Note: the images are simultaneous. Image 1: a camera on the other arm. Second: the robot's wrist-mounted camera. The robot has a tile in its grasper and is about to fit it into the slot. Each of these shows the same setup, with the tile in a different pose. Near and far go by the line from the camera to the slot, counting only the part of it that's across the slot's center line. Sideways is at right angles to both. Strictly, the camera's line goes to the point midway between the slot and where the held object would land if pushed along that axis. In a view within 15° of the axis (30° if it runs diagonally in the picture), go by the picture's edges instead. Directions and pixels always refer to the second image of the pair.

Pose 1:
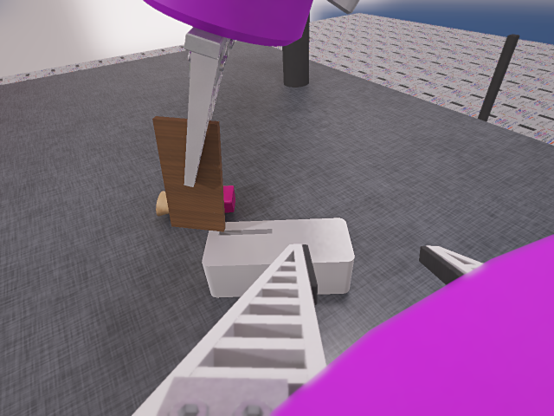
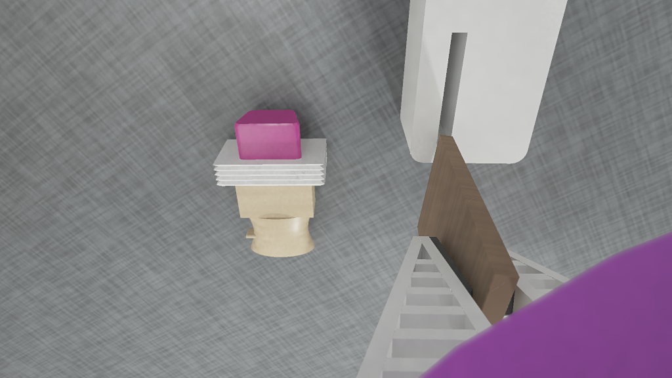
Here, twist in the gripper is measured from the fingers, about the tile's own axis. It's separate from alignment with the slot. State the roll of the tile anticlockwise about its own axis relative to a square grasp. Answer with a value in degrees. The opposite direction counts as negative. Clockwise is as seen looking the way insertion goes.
-6.6
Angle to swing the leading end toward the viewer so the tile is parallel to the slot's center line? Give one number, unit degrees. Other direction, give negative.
6.5
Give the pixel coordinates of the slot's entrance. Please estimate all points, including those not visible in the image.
[451, 92]

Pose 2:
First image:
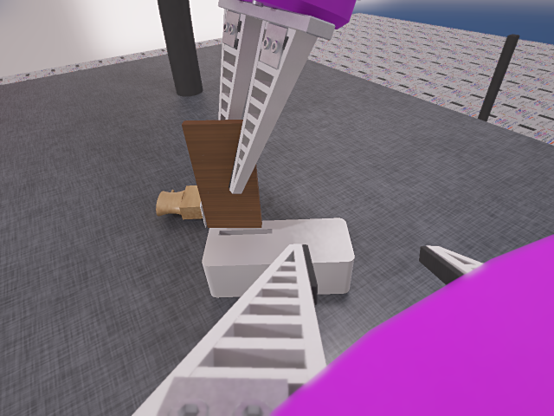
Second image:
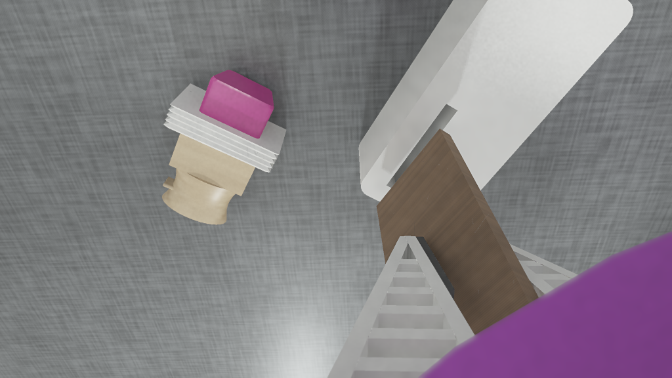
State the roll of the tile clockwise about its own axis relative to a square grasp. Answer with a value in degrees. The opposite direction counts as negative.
31.6
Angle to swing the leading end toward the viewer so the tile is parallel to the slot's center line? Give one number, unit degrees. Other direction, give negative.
-1.3
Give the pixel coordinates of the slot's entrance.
[420, 149]

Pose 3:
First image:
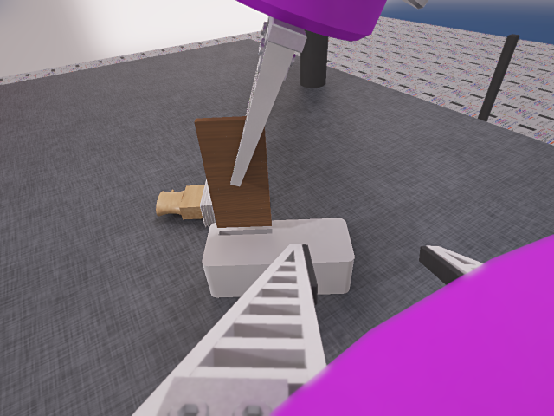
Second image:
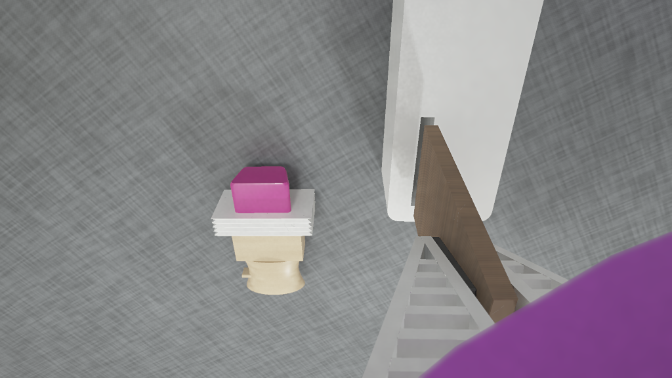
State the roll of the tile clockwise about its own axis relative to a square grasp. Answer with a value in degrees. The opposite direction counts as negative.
0.0
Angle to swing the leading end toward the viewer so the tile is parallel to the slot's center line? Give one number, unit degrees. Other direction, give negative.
0.0
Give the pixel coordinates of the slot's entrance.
[421, 164]
